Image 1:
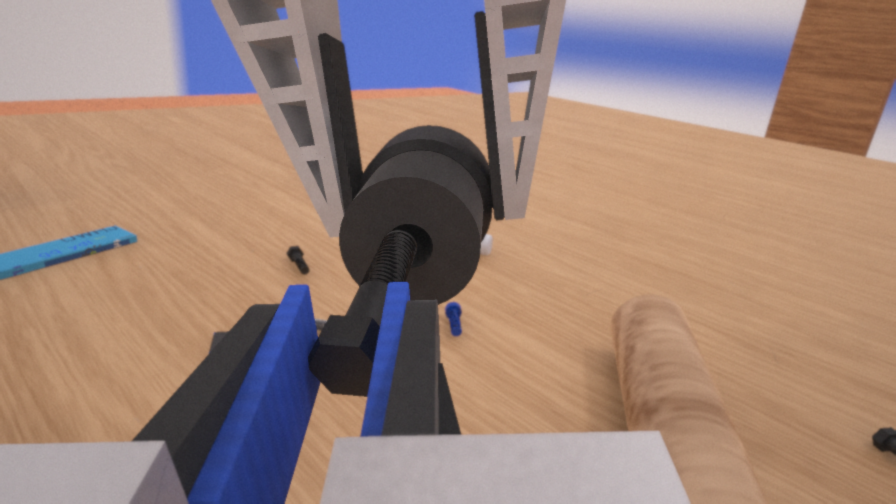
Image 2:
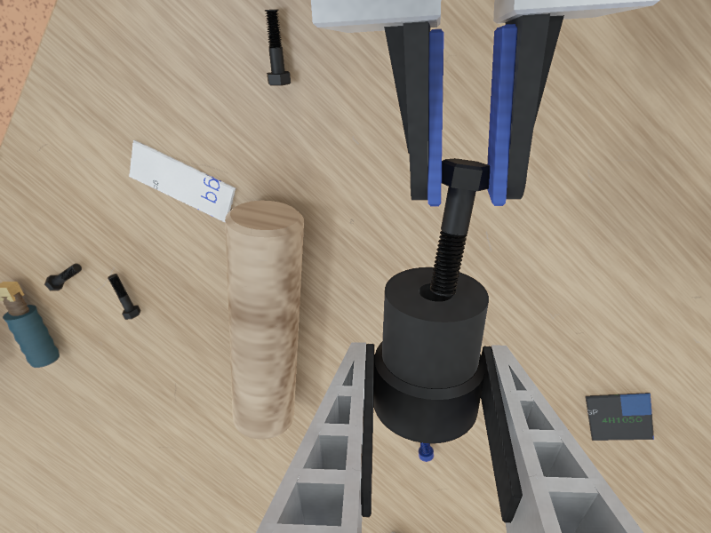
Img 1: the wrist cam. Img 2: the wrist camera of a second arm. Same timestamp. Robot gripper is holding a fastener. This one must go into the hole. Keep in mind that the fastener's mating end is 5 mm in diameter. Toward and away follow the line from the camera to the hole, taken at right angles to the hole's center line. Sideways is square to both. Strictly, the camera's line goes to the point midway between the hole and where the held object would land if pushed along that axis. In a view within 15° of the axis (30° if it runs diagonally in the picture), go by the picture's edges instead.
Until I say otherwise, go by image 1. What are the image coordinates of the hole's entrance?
(409, 246)
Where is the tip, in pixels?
(400, 244)
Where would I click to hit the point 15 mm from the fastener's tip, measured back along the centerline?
(369, 313)
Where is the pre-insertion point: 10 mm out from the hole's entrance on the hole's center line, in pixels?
(397, 278)
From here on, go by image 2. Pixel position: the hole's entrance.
(436, 292)
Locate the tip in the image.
(442, 291)
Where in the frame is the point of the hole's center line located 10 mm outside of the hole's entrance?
(440, 245)
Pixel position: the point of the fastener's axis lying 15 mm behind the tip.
(457, 214)
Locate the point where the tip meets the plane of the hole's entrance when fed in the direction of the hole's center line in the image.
(442, 293)
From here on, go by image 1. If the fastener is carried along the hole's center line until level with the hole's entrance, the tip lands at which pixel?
(400, 243)
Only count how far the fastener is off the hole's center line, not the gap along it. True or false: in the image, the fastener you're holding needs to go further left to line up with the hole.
False
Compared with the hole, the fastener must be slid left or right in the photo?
Right
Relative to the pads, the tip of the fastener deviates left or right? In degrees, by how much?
9 degrees right
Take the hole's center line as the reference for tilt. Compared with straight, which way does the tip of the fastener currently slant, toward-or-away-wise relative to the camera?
Toward the camera
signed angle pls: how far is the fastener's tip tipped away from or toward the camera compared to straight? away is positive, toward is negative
-10°
